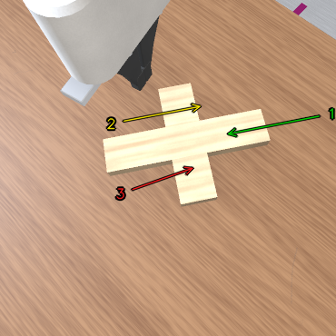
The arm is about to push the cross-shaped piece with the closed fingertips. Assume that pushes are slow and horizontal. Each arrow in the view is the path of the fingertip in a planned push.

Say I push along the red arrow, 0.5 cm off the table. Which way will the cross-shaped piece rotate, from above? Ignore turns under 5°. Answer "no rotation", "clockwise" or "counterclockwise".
counterclockwise
